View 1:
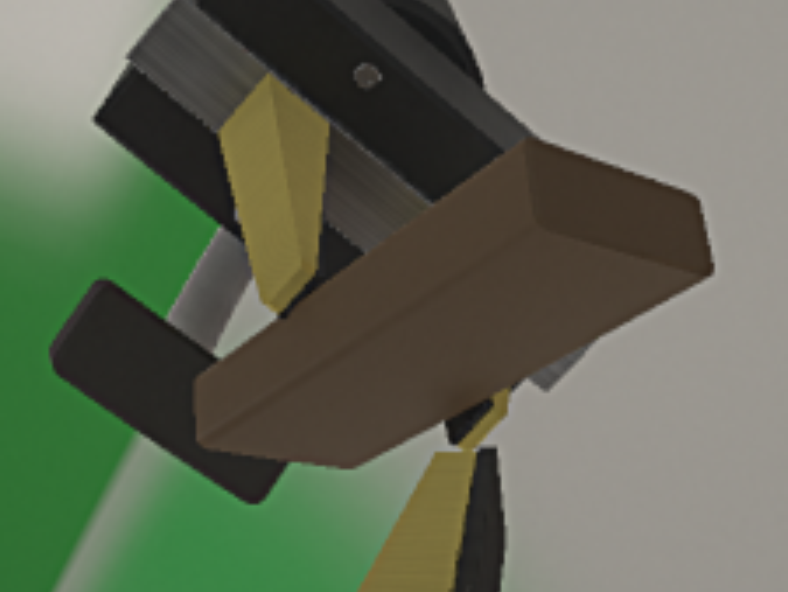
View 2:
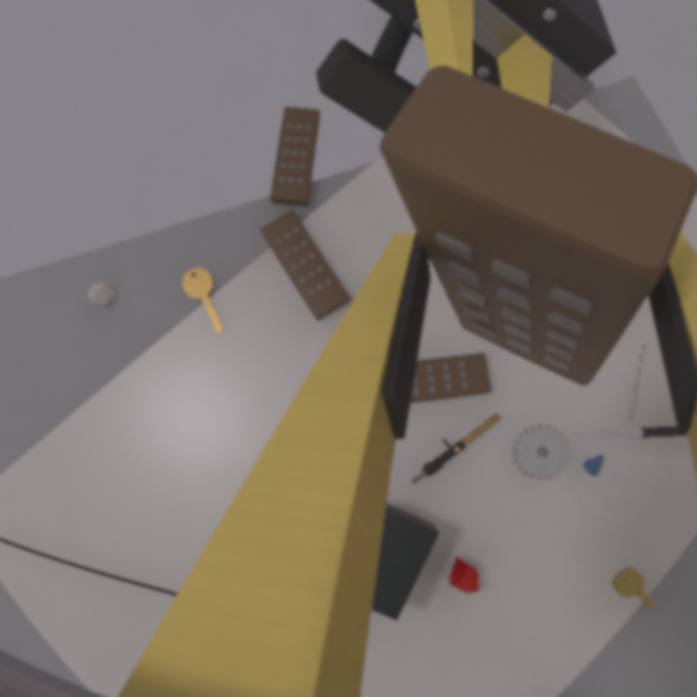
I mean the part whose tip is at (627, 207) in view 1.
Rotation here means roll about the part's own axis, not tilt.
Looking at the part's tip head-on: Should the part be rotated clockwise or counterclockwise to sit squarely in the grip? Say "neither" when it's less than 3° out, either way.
clockwise

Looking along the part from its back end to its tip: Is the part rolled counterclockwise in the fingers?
no

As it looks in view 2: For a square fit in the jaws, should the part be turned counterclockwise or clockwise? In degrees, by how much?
27° counterclockwise

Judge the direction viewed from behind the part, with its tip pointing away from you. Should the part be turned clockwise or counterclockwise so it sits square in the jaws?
counterclockwise

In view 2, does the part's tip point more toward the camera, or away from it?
away
